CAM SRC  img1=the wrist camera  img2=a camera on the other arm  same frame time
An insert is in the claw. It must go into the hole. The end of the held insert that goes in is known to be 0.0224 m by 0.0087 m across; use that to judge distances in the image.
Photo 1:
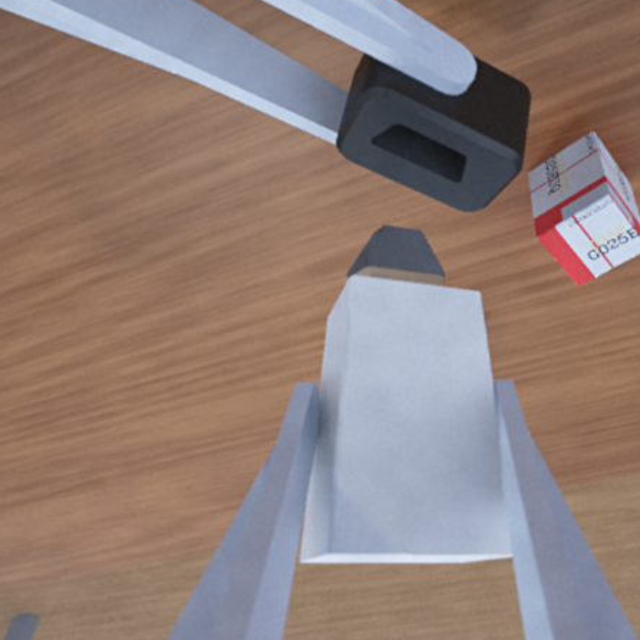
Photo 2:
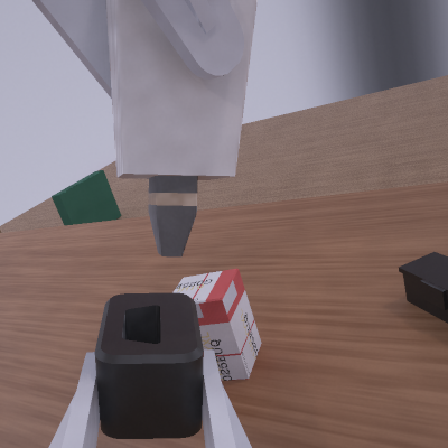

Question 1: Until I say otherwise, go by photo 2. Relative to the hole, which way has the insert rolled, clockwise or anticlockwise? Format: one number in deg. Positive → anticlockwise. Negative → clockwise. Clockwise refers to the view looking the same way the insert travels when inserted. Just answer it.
7
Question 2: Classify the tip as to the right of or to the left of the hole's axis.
Right
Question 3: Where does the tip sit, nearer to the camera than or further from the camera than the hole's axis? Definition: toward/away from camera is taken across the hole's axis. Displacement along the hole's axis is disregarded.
Further
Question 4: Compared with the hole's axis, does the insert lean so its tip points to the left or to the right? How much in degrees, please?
Left, 2°
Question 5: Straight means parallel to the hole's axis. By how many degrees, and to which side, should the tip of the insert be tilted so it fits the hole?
2° to the right
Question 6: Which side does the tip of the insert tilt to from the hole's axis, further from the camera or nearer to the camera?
Nearer
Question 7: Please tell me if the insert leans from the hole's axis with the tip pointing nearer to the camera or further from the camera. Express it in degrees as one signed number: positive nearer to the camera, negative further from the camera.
12
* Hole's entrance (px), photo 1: (424, 152)
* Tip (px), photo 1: (400, 232)
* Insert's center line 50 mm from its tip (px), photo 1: (402, 454)
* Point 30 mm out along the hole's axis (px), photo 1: (401, 263)
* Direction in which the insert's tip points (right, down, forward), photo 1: [-0.01, -0.95, 0.31]
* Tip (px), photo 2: (169, 254)
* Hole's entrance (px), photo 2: (141, 323)
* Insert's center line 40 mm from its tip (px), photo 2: (173, 72)
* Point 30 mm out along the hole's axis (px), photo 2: (138, 203)
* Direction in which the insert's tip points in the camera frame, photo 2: [-0.02, 0.97, 0.25]
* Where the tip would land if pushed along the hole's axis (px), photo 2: (169, 321)
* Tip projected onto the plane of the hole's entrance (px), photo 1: (413, 170)
